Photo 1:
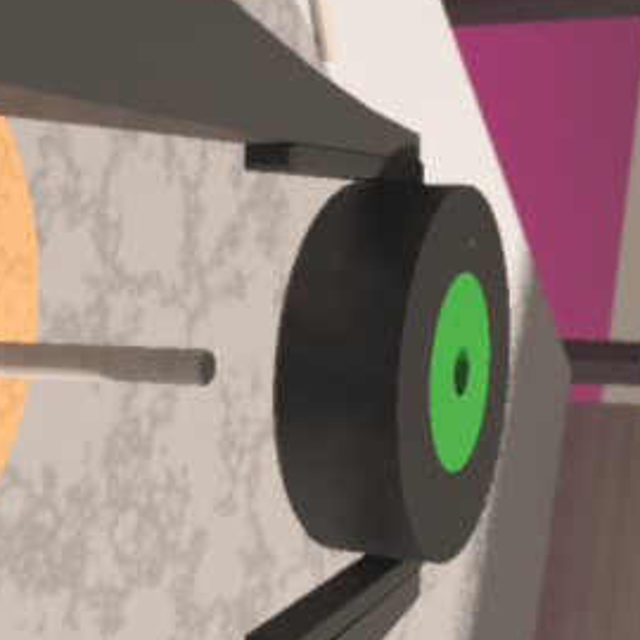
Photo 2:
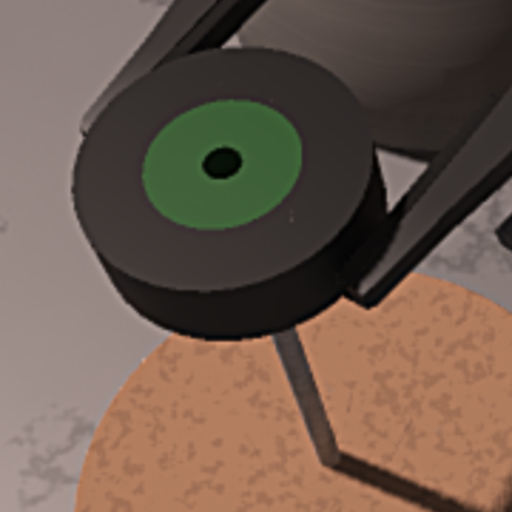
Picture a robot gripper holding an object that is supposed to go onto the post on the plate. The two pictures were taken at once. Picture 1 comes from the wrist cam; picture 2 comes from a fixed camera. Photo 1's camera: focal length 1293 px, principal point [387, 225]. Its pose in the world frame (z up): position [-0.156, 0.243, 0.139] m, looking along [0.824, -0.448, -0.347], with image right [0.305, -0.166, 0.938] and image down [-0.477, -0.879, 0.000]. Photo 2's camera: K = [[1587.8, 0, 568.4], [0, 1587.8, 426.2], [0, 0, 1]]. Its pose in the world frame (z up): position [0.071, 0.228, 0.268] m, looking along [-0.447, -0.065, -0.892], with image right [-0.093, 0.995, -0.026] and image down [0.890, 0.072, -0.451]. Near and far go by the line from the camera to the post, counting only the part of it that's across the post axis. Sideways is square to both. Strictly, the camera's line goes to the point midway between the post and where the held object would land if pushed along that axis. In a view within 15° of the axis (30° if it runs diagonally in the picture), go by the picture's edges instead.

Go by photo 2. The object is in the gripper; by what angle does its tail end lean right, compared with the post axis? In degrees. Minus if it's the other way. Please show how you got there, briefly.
Leading end at [245, 221]
10 mm back along its center line: [228, 177]
If it were straight, that would be at [230, 178]
The difference has a component of 1.5 px left
At about 7.61 px/mm, that's 1.5 / 7.61 = 0.2 mm
Its tail end leans asin(0.2 / 10) = 1° that way, so its leading end points right
Final answer: -1

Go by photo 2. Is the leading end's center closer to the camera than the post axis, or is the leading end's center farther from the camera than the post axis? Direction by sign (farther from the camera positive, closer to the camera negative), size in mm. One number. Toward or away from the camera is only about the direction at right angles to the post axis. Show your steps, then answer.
Photo 2: leading end at [245, 221], post at [264, 281]
Photo 1: leading end at [347, 362], post at [208, 367]
Let g be the gap along the axis, d the offset away from photo 2's camera, and s the offset to the right in photo 2
s ≈ 0.5 mm
In photo 2 it looks 8.6 mm out along the axis: 0.56 g + 0.83 d = 8.6
In photo 1 it looks 15.1 mm out along the axis: 0.88 g - 0.22 d - 0.42 s = 15.1
Solving: g = 17.1 mm, d = -1.2 mm
Final answer: -1.2

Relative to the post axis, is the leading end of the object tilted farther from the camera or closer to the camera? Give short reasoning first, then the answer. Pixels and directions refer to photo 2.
If it were straight, the object would be seen about 36° from end-on
It's seen about 38° from end-on
Its tail end leans 38 - 36 = 2° farther from the camera, so its leading end points closer to the camera
Final answer: Closer
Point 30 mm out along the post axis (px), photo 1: [460, 378]
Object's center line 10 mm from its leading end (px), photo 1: [434, 369]
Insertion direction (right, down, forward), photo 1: [-0.94, 0.00, 0.35]
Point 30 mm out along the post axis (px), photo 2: [219, 160]
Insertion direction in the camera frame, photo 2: [0.03, 0.45, 0.89]
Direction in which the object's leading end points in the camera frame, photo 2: [0.06, 0.47, 0.88]
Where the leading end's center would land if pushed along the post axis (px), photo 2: [269, 286]
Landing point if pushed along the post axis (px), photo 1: [209, 357]

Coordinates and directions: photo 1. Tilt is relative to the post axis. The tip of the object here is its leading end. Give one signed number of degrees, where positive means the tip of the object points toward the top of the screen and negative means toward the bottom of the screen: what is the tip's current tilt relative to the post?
2

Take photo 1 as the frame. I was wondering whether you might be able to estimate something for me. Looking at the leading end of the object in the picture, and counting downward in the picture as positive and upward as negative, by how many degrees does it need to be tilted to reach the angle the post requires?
+2°
